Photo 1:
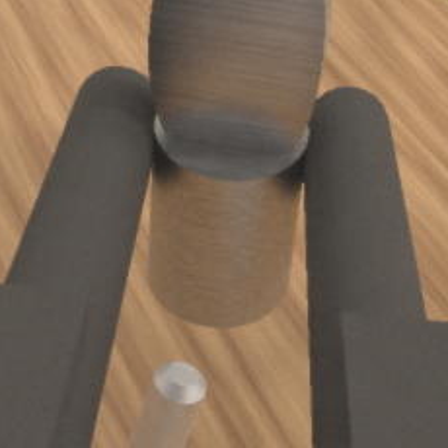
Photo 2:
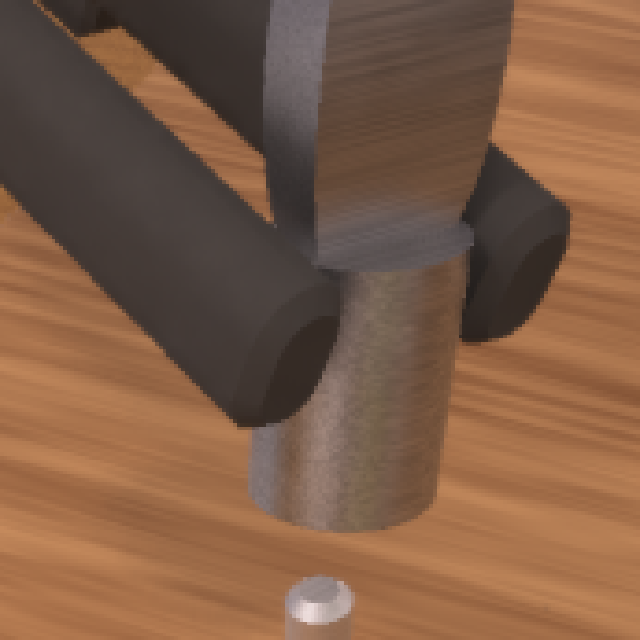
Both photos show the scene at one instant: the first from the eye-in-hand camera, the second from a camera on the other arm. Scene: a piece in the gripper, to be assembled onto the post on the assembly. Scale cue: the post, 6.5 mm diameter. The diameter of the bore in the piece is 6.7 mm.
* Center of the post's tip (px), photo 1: [183, 374]
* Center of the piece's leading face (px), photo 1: [218, 272]
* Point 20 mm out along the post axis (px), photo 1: [233, 246]
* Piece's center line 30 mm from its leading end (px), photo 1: [236, 73]
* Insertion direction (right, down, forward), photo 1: [-0.31, 0.86, 0.41]
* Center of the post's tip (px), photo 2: [319, 590]
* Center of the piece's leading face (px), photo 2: [340, 490]
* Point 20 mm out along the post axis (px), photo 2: [322, 422]
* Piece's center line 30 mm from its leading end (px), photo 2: [378, 139]
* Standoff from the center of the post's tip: 13.8 mm
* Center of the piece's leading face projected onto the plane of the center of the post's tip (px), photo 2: [337, 602]
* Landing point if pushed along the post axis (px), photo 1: [185, 359]

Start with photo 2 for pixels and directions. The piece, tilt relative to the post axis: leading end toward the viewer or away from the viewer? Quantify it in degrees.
Toward, 14°

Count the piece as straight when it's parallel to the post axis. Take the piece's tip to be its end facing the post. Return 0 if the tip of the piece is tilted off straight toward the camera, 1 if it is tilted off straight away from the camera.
0

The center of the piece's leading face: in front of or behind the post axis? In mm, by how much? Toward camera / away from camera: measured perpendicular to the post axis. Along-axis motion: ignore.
In front, 1.8 mm

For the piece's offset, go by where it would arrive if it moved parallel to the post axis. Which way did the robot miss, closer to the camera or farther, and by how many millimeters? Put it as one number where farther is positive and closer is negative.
-1.8 mm

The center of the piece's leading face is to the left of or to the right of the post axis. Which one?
Right

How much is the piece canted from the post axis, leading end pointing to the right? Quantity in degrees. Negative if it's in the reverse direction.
-4

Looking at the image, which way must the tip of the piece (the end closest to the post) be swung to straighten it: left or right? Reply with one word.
right

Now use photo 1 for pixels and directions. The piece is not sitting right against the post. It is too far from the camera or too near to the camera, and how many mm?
Too far from the camera, by 2.4 mm.
